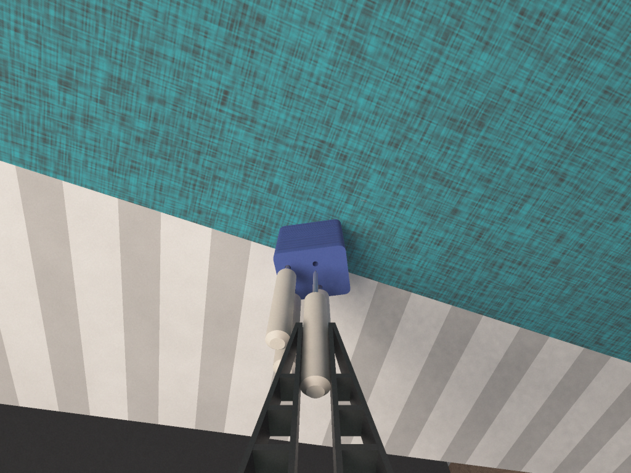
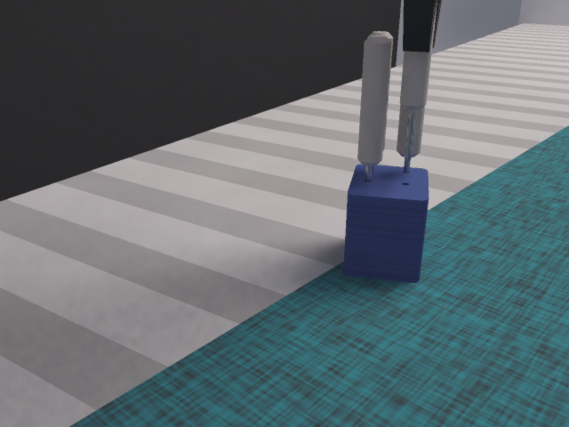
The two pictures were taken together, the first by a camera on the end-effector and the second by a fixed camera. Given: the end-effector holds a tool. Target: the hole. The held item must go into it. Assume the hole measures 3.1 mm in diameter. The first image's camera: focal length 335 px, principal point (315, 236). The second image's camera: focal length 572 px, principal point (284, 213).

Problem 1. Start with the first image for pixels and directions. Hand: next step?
It's lined up and straight, so slide it straight in.

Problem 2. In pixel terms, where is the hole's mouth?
(315, 263)

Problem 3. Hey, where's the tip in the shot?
(315, 270)

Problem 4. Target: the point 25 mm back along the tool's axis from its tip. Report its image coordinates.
(315, 299)

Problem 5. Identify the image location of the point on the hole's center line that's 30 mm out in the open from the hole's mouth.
(315, 297)

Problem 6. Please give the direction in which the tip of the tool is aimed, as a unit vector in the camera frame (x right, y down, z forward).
[0.00, -0.43, 0.90]

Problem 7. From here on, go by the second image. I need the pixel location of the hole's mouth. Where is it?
(405, 183)

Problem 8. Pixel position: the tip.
(406, 168)

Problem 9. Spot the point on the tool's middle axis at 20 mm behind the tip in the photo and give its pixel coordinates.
(411, 119)

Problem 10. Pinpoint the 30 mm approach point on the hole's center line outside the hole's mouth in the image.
(412, 109)

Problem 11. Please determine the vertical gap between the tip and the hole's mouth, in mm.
6.4

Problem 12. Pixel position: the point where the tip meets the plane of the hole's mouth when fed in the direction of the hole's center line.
(405, 183)

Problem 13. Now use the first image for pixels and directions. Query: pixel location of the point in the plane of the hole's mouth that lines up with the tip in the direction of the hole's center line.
(315, 264)
